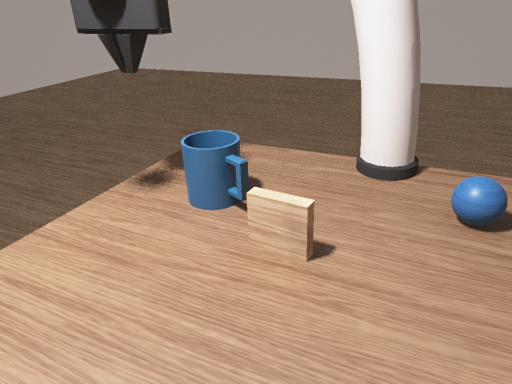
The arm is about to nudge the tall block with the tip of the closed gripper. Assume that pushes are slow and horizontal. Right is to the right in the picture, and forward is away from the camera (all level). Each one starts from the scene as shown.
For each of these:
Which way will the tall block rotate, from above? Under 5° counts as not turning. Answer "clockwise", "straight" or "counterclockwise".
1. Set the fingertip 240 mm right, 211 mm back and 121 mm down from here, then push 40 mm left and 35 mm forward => straight
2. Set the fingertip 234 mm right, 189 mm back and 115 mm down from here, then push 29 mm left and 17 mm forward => straight
